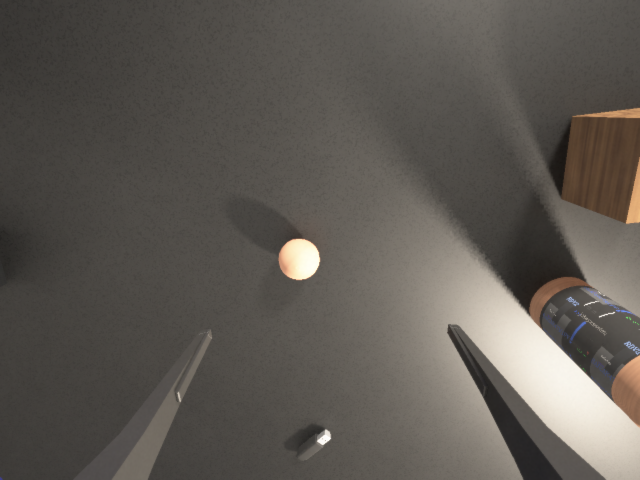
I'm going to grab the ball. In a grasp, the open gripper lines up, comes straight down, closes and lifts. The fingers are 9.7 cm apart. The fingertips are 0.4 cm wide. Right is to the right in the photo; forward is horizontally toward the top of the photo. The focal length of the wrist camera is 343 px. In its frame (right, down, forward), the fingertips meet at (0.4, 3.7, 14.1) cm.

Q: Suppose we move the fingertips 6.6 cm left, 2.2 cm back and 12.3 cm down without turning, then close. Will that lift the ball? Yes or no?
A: No

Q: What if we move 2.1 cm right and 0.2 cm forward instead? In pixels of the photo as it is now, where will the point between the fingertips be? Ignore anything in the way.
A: (380, 326)

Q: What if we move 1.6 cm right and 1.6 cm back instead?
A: (366, 361)

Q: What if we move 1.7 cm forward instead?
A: (329, 293)

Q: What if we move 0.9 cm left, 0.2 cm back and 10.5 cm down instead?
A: (313, 242)
